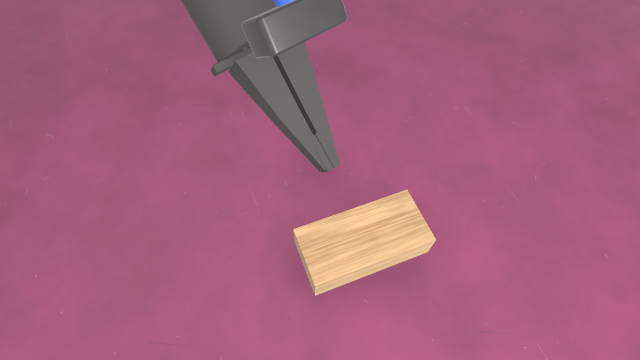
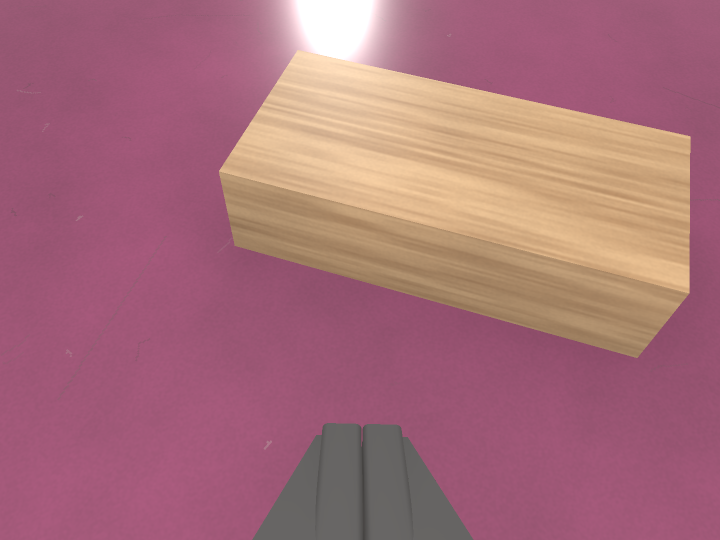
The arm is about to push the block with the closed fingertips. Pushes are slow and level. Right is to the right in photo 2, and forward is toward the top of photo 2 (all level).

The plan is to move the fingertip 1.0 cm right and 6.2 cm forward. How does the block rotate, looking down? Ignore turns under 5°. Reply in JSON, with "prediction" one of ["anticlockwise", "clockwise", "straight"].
{"prediction": "clockwise"}
